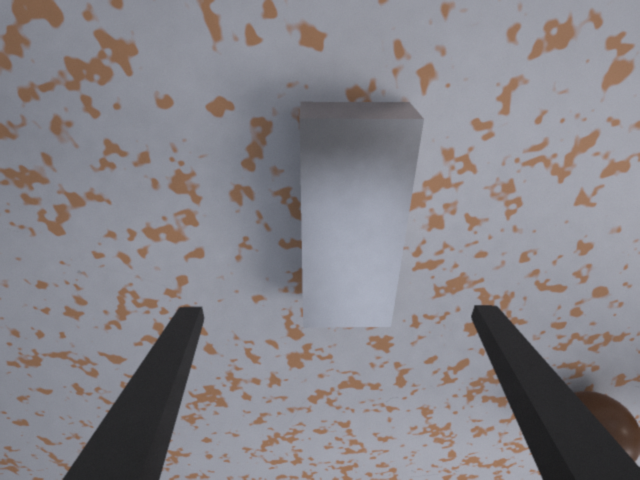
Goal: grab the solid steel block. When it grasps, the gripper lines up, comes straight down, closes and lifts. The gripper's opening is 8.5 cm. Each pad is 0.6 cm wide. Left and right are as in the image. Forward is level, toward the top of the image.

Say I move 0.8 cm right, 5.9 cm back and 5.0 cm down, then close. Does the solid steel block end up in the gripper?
No.

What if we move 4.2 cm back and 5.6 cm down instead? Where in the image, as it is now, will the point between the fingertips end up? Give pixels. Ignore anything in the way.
[329, 293]

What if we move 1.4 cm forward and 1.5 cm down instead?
[337, 248]
